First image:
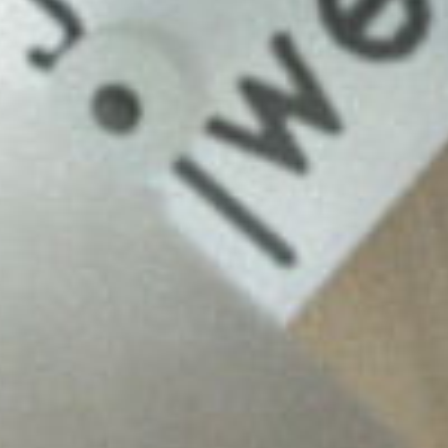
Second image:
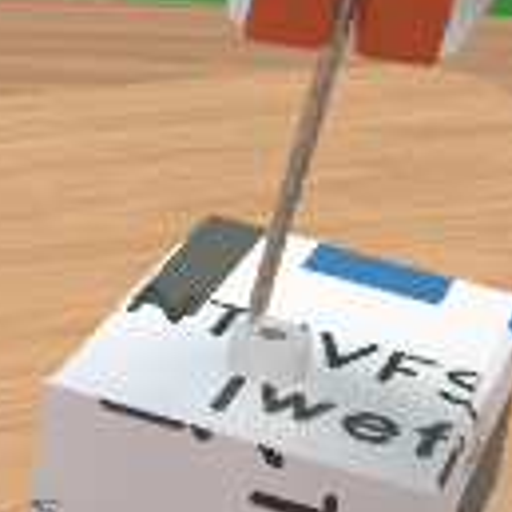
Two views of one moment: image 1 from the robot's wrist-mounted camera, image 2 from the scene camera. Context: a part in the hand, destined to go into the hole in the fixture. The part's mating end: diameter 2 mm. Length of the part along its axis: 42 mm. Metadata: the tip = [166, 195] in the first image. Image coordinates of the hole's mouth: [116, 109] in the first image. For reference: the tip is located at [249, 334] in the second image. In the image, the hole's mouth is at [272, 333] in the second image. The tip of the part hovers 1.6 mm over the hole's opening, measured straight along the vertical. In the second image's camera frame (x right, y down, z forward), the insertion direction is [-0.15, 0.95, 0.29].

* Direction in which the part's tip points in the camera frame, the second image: [-0.26, 0.93, 0.25]
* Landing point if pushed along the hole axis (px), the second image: [246, 349]
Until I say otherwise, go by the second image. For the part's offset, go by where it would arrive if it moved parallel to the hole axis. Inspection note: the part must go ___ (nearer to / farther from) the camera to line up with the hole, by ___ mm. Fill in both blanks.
Farther from, 4.5 mm
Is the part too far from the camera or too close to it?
Too close to the camera, by 4.5 mm.
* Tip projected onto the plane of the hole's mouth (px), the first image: [176, 187]
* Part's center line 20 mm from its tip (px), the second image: [307, 136]
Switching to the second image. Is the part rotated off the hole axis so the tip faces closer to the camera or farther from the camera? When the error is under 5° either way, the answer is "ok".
ok
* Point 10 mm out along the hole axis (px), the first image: [49, 160]
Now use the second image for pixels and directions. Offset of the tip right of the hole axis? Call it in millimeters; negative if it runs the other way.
-2.1
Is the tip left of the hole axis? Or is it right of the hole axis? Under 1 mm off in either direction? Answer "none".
Left
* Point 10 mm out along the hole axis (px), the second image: [289, 237]
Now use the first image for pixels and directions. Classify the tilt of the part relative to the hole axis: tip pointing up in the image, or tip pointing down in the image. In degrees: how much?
Hard to tell from this view: probably between 12° up and 20° down. I'd look again from closer, or from another side.
